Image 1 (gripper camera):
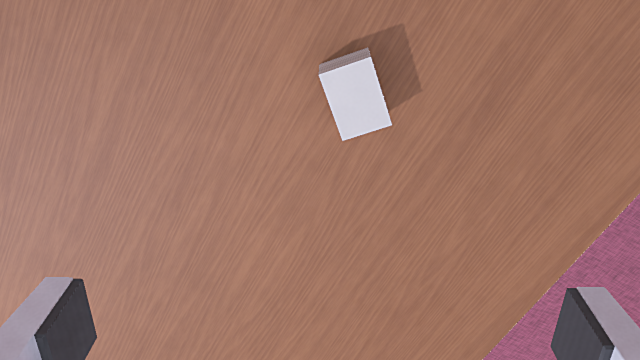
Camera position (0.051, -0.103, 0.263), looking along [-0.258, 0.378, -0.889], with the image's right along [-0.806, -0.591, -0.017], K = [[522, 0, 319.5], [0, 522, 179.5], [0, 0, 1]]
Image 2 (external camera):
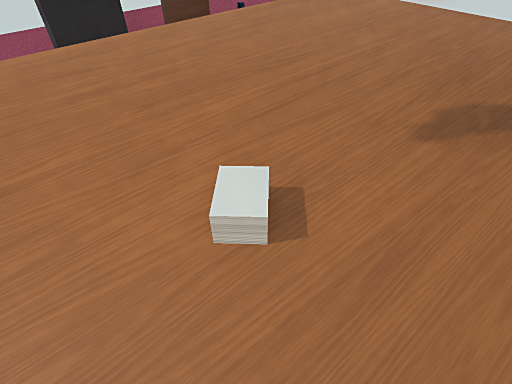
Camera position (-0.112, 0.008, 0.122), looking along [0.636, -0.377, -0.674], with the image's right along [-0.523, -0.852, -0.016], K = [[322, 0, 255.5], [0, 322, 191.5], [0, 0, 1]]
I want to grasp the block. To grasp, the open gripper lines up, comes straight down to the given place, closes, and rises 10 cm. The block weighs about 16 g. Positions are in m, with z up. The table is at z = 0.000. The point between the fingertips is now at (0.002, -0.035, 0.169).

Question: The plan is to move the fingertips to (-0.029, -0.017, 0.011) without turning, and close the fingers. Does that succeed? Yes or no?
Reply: No

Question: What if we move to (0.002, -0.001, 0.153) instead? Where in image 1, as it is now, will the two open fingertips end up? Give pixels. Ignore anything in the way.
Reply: (63, 343) and (444, 350)

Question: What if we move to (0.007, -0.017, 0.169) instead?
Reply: (39, 343) and (485, 352)
